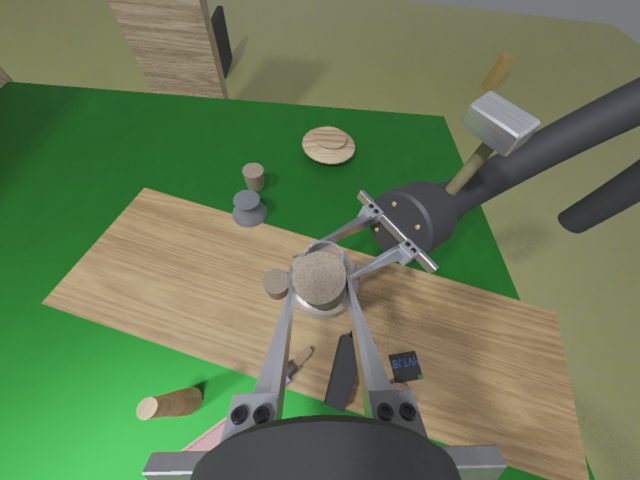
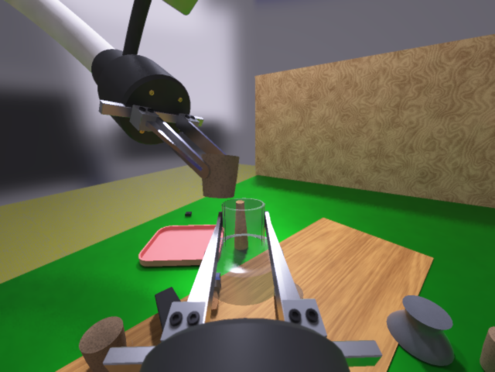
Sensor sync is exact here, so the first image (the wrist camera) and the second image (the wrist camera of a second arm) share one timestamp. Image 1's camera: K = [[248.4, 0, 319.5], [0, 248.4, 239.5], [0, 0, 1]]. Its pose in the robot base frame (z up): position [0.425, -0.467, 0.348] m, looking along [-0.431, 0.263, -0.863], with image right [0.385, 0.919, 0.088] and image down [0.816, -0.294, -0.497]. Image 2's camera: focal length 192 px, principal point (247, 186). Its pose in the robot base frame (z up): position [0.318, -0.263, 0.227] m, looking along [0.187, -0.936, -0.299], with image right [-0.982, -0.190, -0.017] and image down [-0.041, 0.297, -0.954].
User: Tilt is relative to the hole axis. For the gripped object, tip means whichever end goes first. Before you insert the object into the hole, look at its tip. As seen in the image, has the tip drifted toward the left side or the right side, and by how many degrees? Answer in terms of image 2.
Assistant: The left side, 4 degrees
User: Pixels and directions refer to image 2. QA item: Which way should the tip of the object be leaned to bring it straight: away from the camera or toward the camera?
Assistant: The tip should be leaned 6° away from the camera.
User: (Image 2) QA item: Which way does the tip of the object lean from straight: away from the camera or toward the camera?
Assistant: The tip leans 6° toward the camera.
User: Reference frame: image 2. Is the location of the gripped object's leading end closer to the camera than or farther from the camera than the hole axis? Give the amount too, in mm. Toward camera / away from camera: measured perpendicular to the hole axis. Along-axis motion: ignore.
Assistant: farther, 16 mm
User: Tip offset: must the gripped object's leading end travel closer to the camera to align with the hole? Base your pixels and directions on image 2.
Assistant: yes
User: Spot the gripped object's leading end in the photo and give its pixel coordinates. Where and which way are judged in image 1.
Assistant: (325, 291)
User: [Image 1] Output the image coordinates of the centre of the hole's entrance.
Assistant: (323, 260)
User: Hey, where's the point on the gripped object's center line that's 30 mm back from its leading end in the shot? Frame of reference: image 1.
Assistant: (320, 280)
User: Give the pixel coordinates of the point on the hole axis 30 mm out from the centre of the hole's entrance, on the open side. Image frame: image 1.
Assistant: (324, 244)
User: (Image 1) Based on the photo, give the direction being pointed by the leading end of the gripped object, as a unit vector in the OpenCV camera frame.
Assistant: [0.14, 0.44, 0.89]
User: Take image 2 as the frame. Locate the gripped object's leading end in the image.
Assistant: (218, 195)
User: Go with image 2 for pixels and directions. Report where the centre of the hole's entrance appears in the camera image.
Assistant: (243, 203)
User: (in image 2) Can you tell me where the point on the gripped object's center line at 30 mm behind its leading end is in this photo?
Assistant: (220, 163)
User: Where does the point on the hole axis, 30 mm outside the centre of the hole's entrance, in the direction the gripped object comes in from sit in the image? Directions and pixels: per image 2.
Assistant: (243, 169)
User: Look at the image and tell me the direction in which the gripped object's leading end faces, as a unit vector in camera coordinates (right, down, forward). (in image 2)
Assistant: [-0.06, 0.99, 0.08]
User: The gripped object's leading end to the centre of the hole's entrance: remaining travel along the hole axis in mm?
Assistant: 3 mm
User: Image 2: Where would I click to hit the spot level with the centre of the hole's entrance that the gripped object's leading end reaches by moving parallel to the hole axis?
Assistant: (218, 199)
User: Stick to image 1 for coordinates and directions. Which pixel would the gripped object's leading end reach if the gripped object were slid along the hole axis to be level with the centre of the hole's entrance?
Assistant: (325, 293)
